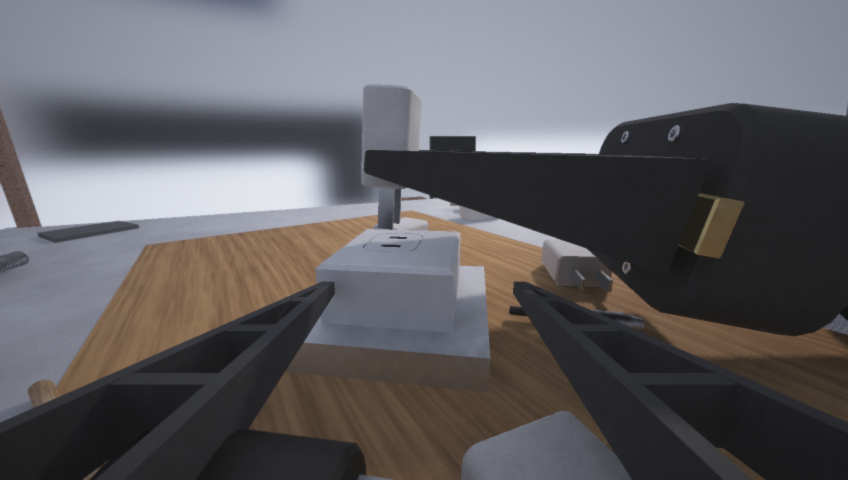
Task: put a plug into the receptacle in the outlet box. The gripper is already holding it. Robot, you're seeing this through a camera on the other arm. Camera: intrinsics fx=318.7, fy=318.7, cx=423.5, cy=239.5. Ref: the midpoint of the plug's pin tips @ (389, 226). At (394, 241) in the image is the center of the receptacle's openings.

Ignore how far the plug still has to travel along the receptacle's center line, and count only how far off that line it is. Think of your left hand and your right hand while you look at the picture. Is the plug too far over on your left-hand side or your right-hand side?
It's too far over on the left-hand side.
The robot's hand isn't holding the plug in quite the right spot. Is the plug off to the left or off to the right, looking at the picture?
It's off to the left.
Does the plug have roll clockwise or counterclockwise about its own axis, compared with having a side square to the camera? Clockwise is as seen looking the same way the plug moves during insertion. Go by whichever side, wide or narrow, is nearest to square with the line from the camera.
clockwise
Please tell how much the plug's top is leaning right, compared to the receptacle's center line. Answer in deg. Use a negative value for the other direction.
5
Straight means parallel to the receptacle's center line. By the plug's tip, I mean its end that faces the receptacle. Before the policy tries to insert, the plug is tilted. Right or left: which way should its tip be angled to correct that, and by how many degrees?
Right, 5 degrees
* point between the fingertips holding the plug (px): (380, 159)
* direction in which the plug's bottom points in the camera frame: [-0.07, 0.96, 0.26]
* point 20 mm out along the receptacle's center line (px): (392, 196)
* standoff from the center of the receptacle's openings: 7.0 mm
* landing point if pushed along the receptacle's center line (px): (389, 241)
